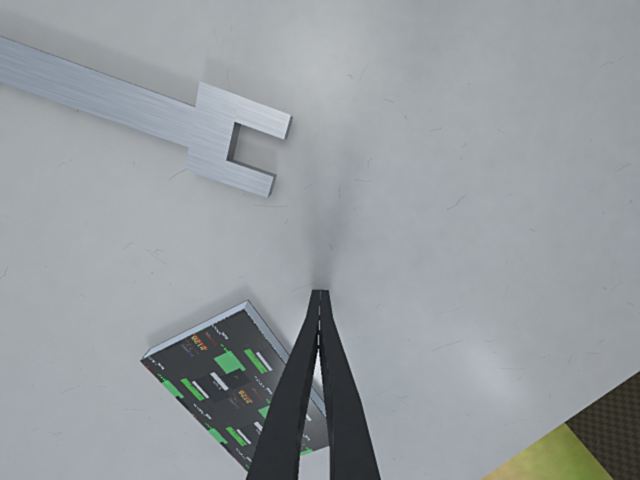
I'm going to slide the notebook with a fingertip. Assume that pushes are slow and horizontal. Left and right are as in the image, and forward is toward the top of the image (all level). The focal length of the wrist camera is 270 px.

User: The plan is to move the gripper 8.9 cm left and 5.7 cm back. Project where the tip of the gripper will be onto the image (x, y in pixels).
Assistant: (194, 372)

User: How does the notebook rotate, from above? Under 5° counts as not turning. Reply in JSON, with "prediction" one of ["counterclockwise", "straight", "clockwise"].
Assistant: {"prediction": "counterclockwise"}
